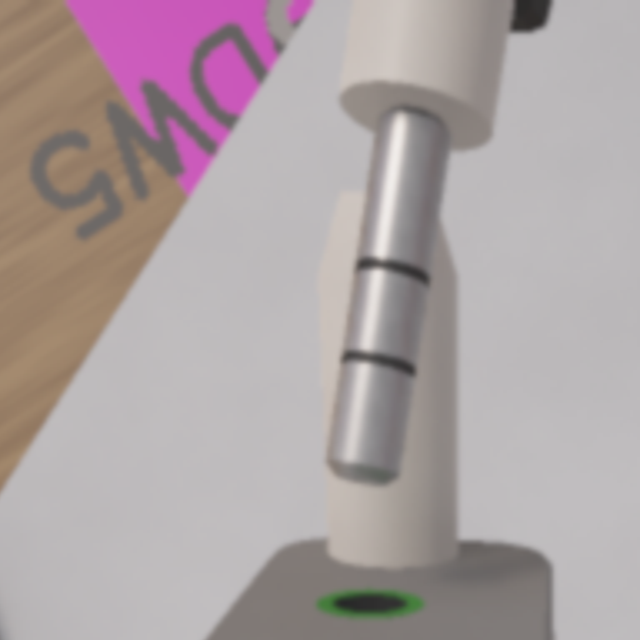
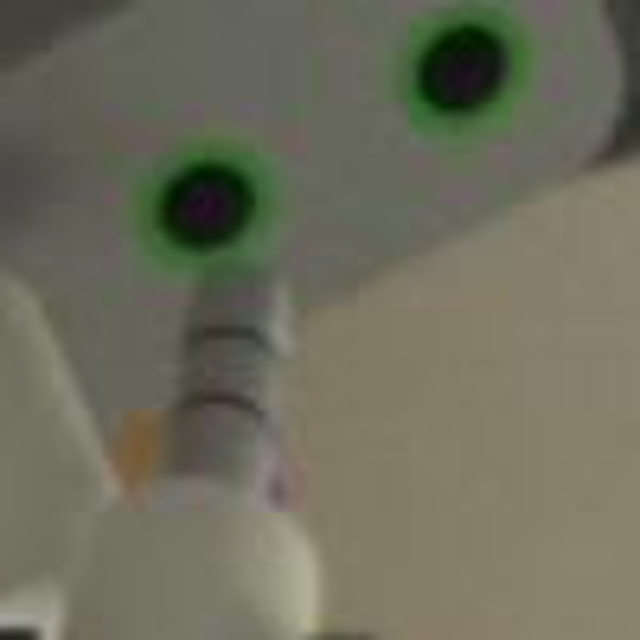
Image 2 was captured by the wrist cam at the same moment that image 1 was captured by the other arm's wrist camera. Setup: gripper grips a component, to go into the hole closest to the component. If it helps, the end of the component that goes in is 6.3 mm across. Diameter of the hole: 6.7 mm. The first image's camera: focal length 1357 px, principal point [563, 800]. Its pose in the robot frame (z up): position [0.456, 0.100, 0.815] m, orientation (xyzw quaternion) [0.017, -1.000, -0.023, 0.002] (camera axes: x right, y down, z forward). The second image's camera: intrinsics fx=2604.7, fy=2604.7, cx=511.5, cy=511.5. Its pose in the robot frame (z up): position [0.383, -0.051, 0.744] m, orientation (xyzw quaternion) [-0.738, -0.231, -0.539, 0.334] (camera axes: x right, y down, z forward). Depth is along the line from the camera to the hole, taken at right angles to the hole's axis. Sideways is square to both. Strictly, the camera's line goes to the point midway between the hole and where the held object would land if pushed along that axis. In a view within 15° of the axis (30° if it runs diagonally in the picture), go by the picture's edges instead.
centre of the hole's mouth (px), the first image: [370, 603]
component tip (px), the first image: [361, 480]
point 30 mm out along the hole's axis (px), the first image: [361, 229]
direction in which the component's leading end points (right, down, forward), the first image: [-0.16, 0.98, 0.08]
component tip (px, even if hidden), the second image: [241, 296]
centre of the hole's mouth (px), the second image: [206, 206]
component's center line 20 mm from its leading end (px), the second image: [213, 473]
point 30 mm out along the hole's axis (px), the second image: [346, 444]
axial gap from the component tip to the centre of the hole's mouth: 10.4 mm
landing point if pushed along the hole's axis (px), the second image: [197, 221]
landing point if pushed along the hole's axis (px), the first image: [364, 600]
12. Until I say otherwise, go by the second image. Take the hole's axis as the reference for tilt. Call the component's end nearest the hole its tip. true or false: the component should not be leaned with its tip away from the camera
true
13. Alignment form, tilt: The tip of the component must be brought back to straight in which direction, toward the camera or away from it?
The tip must be brought back 9.0° toward the camera.
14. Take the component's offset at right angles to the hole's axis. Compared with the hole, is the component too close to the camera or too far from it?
Too far
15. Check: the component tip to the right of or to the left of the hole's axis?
left
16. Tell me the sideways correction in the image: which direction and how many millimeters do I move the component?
Right, 1.0 mm
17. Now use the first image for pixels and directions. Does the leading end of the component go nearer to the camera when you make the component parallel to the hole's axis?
no
